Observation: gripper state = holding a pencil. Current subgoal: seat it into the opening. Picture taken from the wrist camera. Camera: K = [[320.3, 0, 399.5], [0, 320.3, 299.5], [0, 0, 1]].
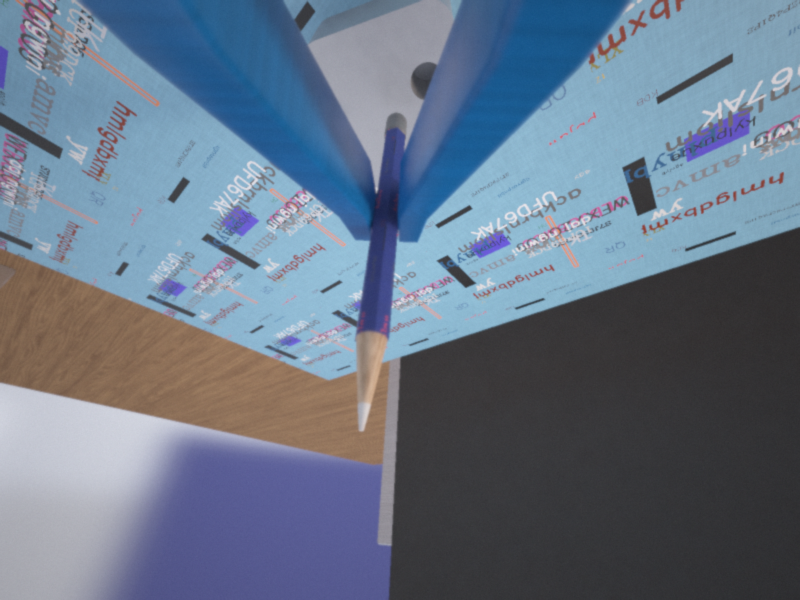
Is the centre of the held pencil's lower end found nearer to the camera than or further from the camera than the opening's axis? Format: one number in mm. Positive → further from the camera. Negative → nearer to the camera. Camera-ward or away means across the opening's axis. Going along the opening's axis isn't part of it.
11.7

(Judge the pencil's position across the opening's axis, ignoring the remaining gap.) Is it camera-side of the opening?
No.
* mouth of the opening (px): (427, 81)
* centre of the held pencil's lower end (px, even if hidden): (396, 122)
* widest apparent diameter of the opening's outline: 38 px
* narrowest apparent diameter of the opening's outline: 33 px
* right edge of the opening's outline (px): (444, 82)
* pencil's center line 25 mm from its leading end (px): (393, 149)
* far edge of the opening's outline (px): (425, 100)
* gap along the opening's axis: 18.8 mm
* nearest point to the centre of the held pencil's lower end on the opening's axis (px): (427, 98)
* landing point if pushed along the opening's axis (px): (398, 105)
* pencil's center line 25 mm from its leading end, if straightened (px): (394, 149)
